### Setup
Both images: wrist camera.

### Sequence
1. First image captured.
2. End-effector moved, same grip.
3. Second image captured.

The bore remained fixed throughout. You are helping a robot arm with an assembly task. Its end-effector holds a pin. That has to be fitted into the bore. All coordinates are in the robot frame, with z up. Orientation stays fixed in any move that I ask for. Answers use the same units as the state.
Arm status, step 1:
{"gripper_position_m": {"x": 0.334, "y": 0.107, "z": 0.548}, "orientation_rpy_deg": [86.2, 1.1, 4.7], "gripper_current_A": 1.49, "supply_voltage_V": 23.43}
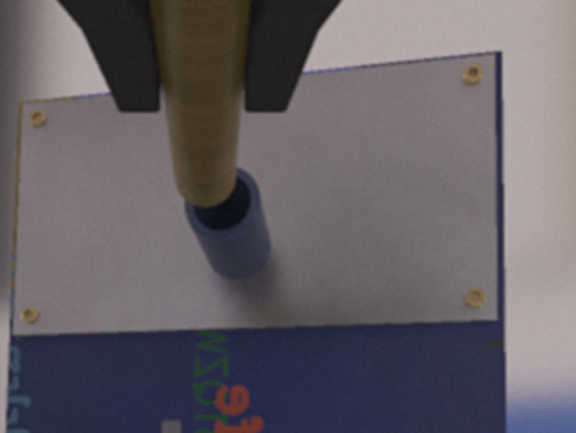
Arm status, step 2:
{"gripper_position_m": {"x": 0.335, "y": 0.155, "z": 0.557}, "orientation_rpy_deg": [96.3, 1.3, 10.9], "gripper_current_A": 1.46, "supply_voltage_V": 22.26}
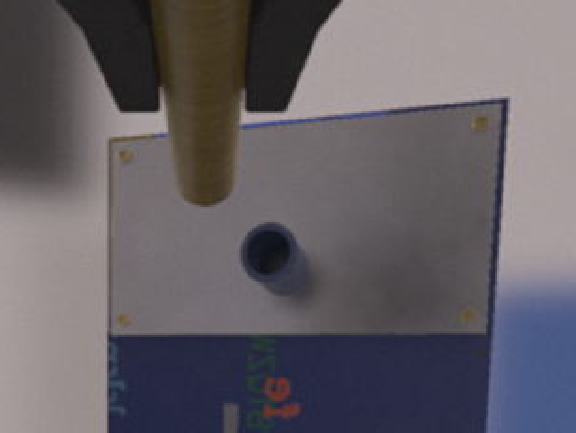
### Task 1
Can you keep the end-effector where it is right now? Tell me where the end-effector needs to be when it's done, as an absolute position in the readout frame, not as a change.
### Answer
{"x": 0.335, "y": 0.155, "z": 0.557}
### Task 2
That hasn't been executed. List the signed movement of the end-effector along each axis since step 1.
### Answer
{"x": 0.001, "y": 0.048, "z": 0.009}
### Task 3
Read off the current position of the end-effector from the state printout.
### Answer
{"x": 0.335, "y": 0.155, "z": 0.557}
